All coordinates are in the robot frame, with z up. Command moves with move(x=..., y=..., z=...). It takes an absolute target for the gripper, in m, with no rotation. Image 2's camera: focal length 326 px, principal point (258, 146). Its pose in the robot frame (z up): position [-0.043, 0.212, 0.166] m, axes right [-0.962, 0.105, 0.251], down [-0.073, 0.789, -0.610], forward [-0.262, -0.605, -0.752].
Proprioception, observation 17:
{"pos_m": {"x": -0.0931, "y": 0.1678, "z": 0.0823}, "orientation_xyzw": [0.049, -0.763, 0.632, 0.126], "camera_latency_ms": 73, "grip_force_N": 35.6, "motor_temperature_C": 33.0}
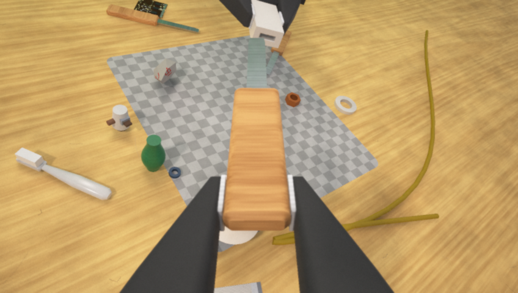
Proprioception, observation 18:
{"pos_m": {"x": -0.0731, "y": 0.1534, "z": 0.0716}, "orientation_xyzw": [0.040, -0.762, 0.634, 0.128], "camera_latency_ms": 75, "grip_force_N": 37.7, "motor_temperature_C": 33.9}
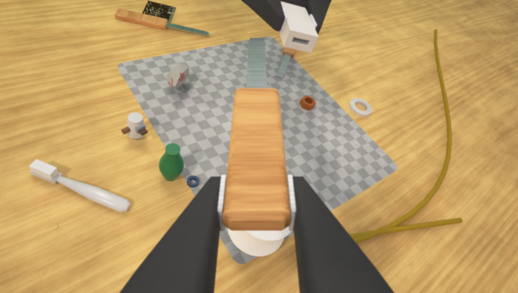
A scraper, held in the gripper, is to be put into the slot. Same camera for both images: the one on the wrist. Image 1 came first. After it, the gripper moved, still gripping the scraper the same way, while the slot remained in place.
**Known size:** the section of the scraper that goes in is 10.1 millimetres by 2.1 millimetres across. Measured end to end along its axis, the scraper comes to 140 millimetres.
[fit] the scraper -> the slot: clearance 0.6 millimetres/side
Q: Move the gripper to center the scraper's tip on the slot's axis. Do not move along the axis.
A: move(x=-0.1024, y=0.1532, z=0.0740)
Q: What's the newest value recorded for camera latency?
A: 75 ms
